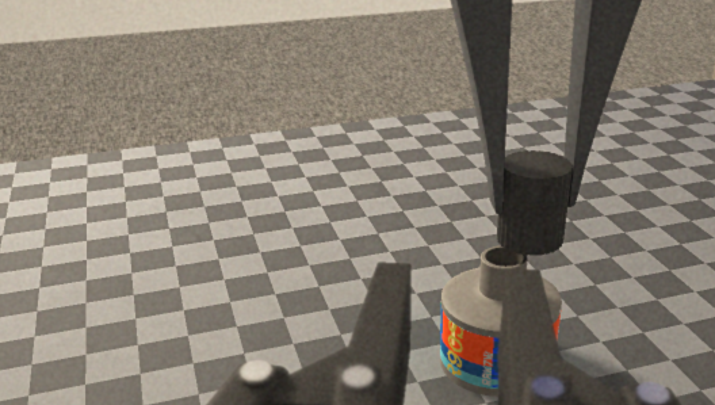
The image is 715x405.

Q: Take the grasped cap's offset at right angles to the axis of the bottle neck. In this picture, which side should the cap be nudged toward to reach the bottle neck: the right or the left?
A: It should be nudged toward the left.
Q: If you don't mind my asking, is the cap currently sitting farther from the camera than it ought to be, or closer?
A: farther
